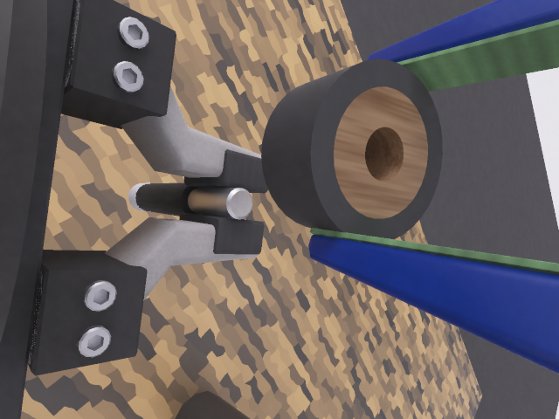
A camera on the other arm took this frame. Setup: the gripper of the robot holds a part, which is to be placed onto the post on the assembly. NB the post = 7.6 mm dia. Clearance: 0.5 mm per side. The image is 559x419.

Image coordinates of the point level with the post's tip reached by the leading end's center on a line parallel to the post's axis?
(260, 162)

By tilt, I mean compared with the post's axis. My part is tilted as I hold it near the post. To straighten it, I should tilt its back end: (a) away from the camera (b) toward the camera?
a

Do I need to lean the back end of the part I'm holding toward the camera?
No.

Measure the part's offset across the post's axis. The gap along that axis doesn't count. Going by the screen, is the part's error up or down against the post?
The error is up on the screen.

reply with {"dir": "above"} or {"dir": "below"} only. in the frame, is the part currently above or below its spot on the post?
{"dir": "above"}

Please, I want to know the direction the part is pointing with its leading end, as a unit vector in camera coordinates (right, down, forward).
[-0.49, -0.11, 0.86]

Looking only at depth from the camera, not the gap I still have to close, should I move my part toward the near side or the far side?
Toward the near side.

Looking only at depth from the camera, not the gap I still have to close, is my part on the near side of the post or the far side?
It's on the far side.

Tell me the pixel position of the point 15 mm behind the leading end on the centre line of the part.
(380, 154)

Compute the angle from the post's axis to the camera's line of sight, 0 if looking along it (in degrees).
33°

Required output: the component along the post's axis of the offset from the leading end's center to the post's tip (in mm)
21 mm

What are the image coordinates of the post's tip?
(241, 203)

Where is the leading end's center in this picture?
(324, 157)

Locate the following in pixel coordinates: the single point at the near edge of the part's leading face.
(259, 154)

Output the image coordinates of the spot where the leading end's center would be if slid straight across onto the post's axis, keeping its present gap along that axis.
(303, 207)

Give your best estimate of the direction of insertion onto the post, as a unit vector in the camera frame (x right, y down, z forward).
[-0.64, -0.05, 0.77]
